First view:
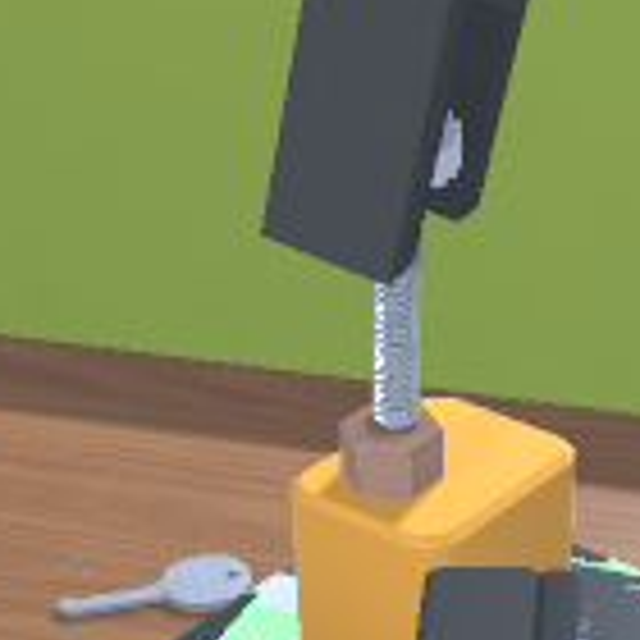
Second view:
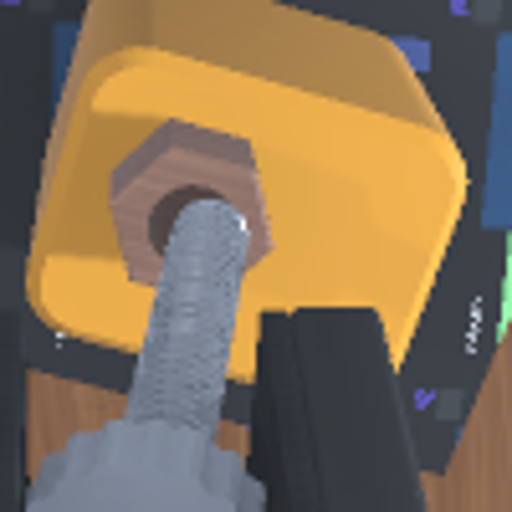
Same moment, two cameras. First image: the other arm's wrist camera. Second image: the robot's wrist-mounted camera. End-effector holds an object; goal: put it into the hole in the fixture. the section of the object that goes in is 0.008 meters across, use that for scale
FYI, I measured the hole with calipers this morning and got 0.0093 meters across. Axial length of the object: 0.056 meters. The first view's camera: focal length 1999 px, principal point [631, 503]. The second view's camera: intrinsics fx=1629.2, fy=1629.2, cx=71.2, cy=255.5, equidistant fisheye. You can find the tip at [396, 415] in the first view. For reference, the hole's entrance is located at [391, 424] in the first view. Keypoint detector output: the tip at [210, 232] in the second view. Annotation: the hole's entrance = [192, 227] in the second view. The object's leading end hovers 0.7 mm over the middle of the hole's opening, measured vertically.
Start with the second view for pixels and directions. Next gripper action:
Tilt the object's back end 8° right and 4° toward the camera, pivoting on its tip. Move the object 1.9 mm left. Then guide it straight in.
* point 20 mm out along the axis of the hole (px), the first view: [388, 318]
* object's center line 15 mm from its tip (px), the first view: [397, 344]
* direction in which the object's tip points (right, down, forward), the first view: [-0.08, 0.76, 0.65]
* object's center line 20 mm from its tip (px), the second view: [190, 328]
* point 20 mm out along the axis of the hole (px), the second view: [199, 307]
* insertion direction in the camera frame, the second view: [0.04, -0.38, 0.92]
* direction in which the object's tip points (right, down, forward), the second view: [0.17, -0.46, 0.87]
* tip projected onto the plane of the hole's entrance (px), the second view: [210, 229]
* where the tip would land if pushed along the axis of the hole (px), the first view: [396, 419]
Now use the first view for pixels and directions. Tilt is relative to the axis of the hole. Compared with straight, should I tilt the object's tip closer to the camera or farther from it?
Closer to the camera.
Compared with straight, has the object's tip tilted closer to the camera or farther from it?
Farther from the camera.
